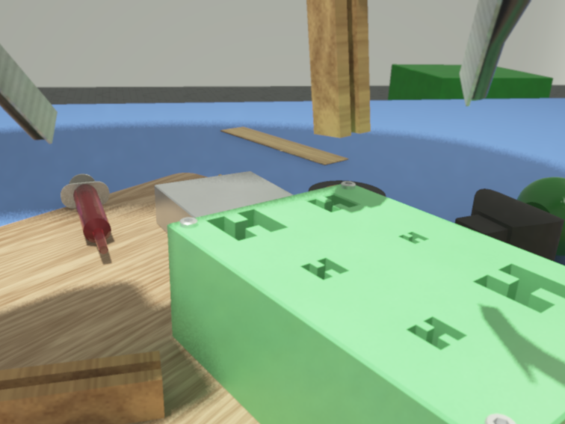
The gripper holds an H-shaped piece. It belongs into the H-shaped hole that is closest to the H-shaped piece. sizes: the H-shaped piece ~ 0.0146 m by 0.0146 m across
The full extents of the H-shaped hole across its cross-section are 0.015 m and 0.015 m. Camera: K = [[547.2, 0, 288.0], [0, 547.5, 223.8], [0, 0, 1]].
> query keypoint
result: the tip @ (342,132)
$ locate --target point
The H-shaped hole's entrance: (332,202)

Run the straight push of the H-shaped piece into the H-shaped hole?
Not yet. Swing the H-shaped piece's back end 7° right and 3° to the near side, pivoting on its tip. Move the H-shaped piece 1.6 mm left and 6.5 mm to the far side. Then guide it straight in.

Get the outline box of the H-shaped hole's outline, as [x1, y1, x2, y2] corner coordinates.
[308, 193, 356, 211]

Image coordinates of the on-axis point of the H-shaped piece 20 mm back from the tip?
(339,75)

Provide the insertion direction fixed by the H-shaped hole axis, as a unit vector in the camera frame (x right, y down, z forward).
[-0.04, 0.92, 0.38]

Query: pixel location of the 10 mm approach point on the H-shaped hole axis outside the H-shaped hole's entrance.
(334,178)

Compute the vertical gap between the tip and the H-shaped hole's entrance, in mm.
29.4

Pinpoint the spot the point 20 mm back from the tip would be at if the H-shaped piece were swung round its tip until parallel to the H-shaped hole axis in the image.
(346,76)

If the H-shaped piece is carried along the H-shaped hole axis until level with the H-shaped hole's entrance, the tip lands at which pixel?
(336,208)

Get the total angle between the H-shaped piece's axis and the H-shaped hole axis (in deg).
7
